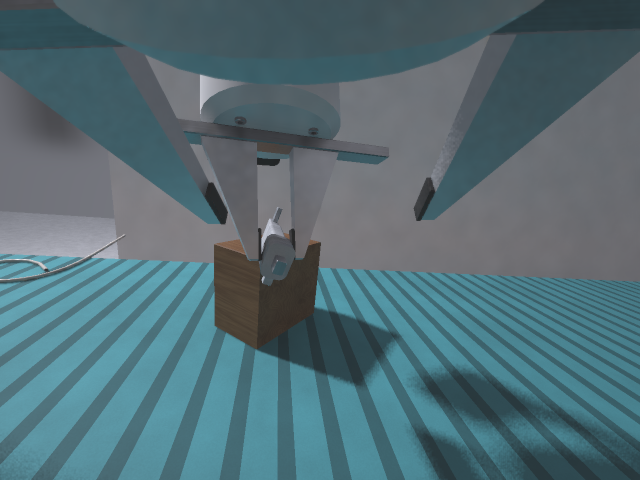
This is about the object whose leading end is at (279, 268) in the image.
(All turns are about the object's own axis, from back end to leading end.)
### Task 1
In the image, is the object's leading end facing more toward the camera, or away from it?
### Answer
toward
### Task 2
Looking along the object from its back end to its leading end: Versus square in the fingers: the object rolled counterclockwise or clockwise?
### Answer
counterclockwise
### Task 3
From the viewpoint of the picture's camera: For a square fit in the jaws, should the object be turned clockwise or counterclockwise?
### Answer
counterclockwise
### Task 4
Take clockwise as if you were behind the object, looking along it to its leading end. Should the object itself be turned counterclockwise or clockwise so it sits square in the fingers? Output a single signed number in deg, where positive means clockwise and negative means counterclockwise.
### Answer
17
